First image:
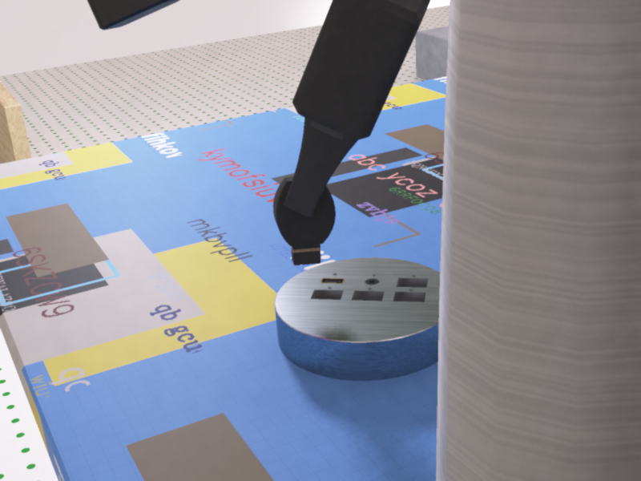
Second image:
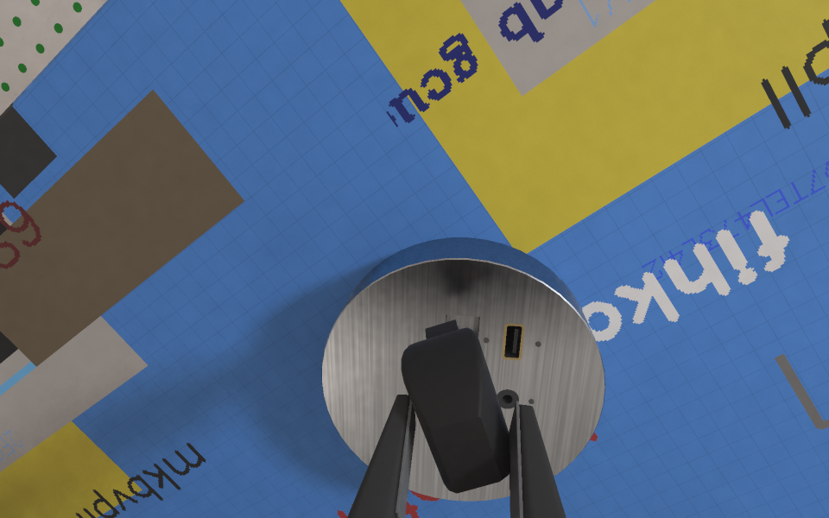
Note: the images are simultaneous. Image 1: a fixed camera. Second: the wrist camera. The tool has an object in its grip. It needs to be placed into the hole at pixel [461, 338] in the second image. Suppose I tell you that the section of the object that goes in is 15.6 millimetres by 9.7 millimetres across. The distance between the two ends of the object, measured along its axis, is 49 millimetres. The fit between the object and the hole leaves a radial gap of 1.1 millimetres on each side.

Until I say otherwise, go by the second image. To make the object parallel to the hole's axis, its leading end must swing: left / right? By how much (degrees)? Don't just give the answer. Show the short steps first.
Leading end at [447, 344]
30 mm back along its center line: [457, 403]
If it were straight, that would be at [441, 402]
The difference has a component of 16.4 px right
At about 3.95 px/mm, that's 16.4 / 3.95 = 4.2 mm
Its back end leans asin(4.2 / 30) = 8° that way, so its leading end points left
Answer: 8° right
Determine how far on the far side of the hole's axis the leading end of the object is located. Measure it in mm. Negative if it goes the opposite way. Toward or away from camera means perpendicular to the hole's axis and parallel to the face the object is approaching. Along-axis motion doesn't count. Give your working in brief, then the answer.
The second image: leading end at [447, 344], hole at [461, 338]
The first image: leading end at [306, 262], hole at [327, 294]
Let g be the gap along the axis, d the offset away from the second image's camera, and s the offset to the right in the second image
s ≈ -4.5 mm
In the second image it looks 2.1 mm out along the axis: 0.48 g + 0.88 d + 0.02 s = 2.1
In the first image it looks 19.3 mm out along the axis: 0.89 g - 0.1 d + 0.44 s = 19.3
Solving: g = 22.8 mm, d = -9.9 mm
Answer: -9.9
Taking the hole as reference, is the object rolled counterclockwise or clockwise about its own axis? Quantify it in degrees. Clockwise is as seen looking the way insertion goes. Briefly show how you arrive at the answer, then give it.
Across its leading end, its midline runs from [433, 348] to [461, 339]
Matched to the hole, that would run from [432, 344] to [462, 344]
So it's rolled about 19° counterclockwise
Answer: 19° counterclockwise
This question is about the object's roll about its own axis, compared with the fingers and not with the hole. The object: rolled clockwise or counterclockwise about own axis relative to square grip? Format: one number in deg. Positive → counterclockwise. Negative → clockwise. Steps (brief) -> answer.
Across its leading end, its midline runs from [433, 348] to [461, 339]
Square in the fingers, that would run from [432, 344] to [462, 344]
So it's rolled about 19° counterclockwise
Answer: 19
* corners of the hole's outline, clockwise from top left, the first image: [314, 289], [343, 290], [340, 299], [310, 299]
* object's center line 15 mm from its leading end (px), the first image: [305, 236]
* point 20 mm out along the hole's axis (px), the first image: [325, 263]
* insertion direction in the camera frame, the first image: [0.07, 0.91, 0.40]
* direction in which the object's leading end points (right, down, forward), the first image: [0.04, 0.96, 0.27]
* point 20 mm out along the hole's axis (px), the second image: [460, 368]
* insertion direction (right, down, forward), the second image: [0.11, -0.34, 0.93]
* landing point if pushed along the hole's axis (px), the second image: [450, 312]
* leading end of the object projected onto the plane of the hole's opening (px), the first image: [309, 297]
